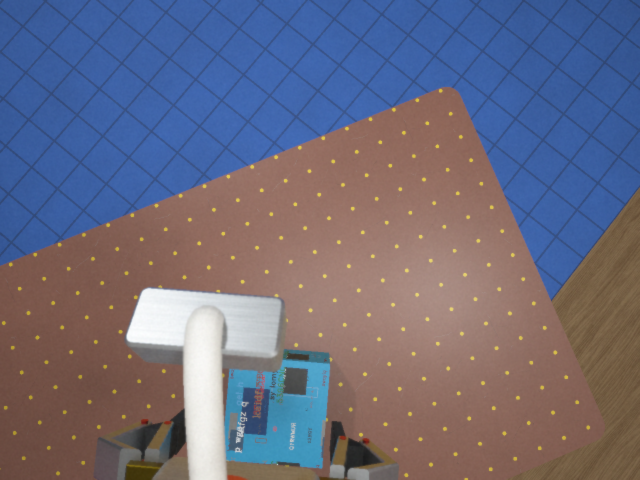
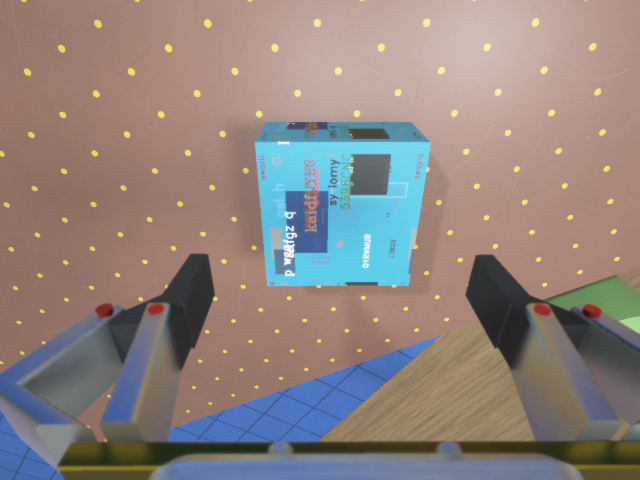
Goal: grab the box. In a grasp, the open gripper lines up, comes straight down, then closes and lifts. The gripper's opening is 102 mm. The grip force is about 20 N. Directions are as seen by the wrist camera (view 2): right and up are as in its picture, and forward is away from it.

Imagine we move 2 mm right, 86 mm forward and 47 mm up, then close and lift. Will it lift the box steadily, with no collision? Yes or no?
Yes
